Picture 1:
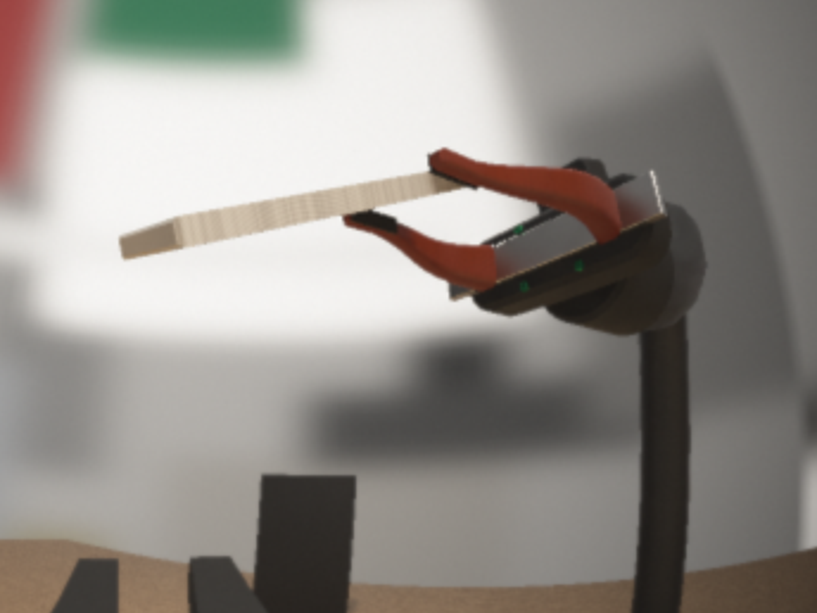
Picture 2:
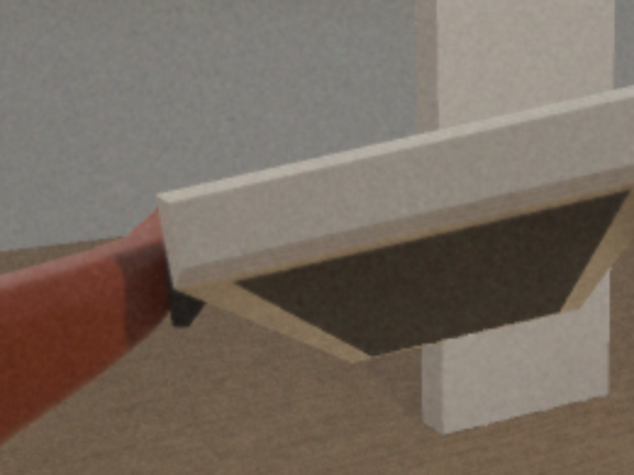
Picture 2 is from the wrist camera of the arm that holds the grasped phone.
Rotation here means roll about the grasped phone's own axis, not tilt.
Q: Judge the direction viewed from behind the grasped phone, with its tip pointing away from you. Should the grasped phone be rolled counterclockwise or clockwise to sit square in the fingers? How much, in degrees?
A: 13 deg clockwise
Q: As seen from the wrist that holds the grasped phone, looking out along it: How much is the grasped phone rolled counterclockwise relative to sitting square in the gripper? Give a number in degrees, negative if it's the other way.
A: 13
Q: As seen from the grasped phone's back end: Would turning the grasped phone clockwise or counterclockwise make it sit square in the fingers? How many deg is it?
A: 13 deg clockwise
